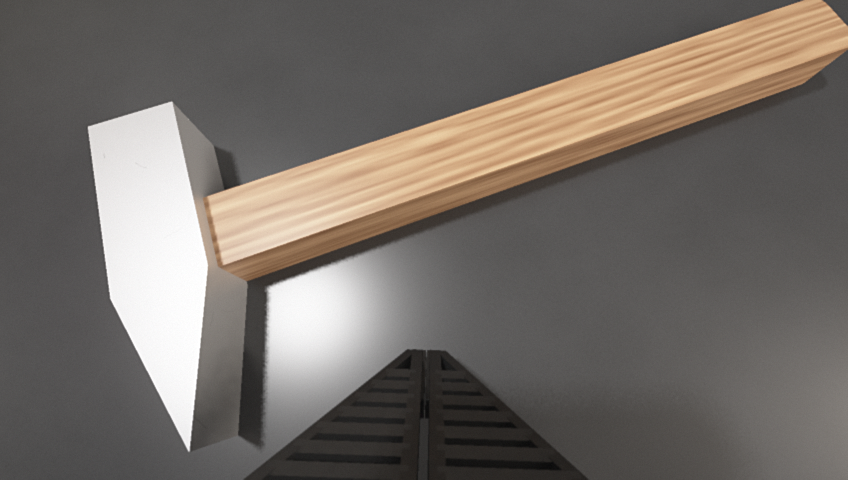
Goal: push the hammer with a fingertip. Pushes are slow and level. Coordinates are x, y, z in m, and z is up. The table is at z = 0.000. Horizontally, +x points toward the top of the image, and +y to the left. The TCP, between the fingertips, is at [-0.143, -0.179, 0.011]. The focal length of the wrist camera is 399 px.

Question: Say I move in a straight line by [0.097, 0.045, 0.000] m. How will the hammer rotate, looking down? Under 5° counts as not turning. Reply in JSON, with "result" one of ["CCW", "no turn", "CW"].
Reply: {"result": "CCW"}
